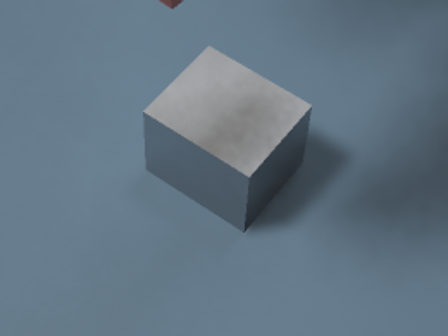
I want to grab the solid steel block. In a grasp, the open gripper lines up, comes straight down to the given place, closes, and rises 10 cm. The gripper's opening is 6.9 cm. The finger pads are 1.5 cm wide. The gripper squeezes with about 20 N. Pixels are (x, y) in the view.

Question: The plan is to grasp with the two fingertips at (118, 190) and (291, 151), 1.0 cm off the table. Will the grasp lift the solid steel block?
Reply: No.
